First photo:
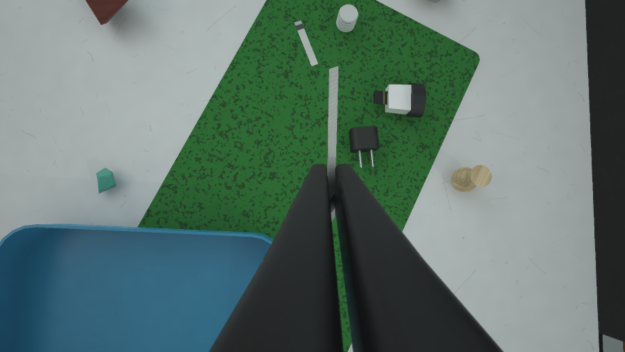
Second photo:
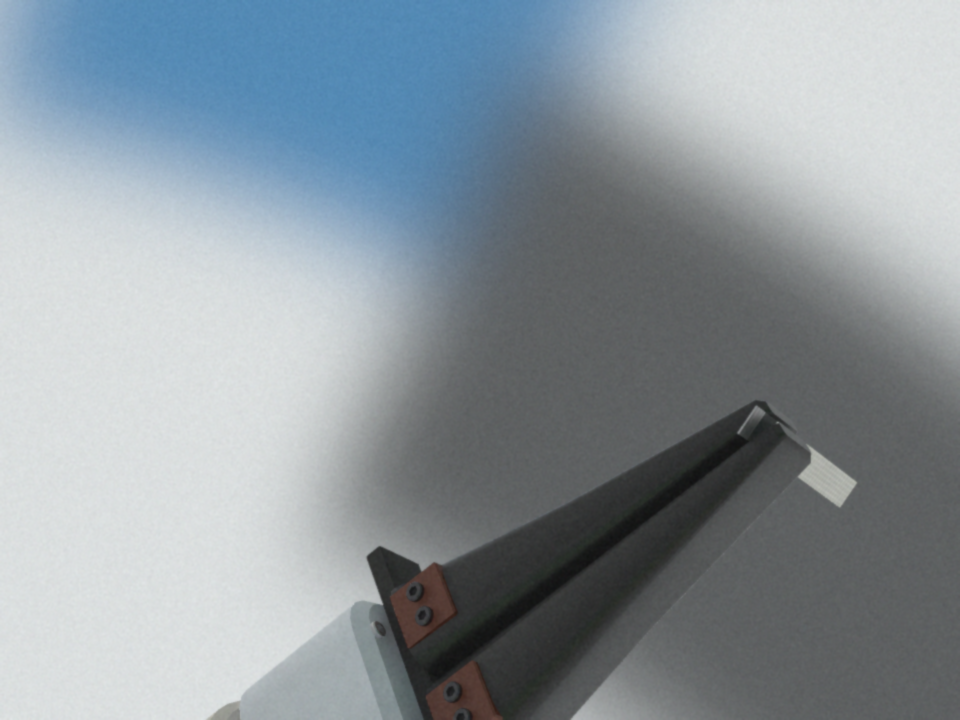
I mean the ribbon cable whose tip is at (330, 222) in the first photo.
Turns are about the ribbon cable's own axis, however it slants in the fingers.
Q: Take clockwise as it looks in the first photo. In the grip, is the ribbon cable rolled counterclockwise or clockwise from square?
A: clockwise
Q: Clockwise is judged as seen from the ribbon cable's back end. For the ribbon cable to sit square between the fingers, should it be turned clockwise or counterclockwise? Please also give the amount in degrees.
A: 22° counterclockwise
